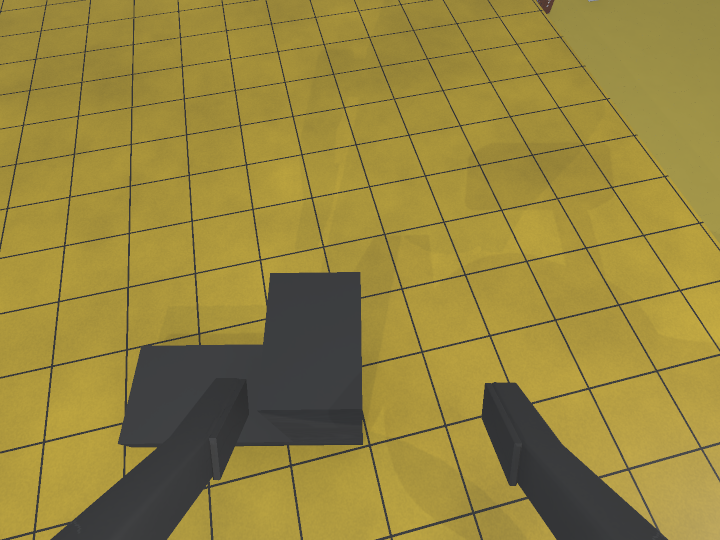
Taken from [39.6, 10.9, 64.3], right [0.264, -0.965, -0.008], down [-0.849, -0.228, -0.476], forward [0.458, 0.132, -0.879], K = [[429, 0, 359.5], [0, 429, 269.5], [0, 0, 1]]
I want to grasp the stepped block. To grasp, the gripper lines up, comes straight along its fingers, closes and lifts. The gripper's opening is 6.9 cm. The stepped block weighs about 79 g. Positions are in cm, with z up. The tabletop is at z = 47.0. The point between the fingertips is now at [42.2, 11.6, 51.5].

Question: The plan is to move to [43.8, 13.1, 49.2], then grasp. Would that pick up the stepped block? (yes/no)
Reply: yes
